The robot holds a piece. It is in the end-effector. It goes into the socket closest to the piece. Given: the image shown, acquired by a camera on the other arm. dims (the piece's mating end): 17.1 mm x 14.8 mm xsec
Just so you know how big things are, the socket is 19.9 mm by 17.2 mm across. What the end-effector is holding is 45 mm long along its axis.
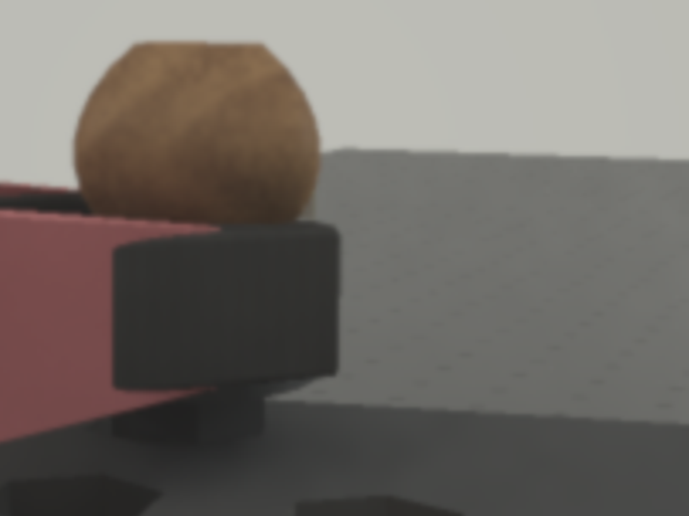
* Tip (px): (200, 426)
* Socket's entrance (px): (165, 423)
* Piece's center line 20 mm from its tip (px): (200, 257)
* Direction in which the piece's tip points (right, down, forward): [0.00, 1.00, 0.08]
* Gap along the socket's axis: 1.2 mm
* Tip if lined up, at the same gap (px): (165, 413)
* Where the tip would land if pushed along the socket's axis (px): (200, 436)

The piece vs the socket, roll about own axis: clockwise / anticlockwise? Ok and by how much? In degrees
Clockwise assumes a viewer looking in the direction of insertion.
14° anticlockwise

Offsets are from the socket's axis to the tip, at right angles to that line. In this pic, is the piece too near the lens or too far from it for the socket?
Too near

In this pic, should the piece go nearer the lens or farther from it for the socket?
Farther
